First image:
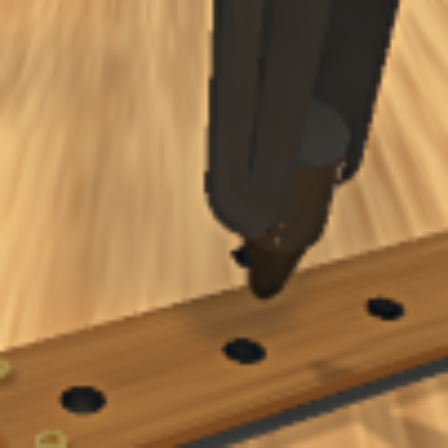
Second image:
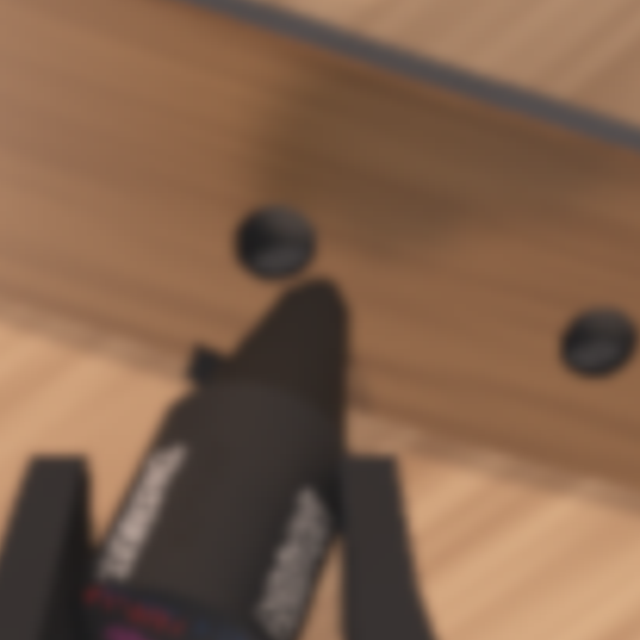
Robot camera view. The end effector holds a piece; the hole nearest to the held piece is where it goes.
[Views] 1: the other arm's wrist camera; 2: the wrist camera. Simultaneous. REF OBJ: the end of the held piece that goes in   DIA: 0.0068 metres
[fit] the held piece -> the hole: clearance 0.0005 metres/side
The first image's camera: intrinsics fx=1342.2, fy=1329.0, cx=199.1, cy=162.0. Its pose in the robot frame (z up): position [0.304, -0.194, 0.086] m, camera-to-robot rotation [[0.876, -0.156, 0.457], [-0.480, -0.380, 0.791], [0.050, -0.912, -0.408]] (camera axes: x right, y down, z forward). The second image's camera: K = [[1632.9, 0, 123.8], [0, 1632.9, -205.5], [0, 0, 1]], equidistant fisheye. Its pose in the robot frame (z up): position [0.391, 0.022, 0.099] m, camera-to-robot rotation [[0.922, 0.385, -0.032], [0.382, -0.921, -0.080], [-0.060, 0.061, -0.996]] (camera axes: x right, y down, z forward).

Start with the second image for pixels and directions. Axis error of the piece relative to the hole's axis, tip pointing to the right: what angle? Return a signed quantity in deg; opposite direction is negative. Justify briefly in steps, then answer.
Tip at (321, 291)
30 mm back along its center line: (220, 540)
If it were straight, that would be at (333, 476)
The difference has a component of 114.9 px to the left
At about 14.54 px/mm, that's 114.9 / 14.54 = 7.9 mm
Its rear end leans asin(7.9 / 30) = 15° that way, so its tip points to the right
Final answer: 15
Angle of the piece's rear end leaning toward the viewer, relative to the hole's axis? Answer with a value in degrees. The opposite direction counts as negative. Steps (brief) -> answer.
Tip at (321, 291)
30 mm back along its center line: (220, 540)
If it were straight, that would be at (333, 476)
The difference has a component of 73.8 px away from the viewer
At about 11.84 px/mm, that's 73.8 / 11.84 = 6.2 mm
Its rear end leans asin(6.2 / 30) = 12° that way, so its tip points toward the viewer
Final answer: -12
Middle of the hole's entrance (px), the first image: (244, 351)
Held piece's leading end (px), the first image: (262, 292)
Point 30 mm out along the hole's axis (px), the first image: (263, 207)
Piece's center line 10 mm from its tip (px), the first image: (270, 258)
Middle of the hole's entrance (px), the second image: (274, 244)
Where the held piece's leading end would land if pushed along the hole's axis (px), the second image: (318, 241)
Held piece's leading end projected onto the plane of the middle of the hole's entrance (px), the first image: (256, 341)
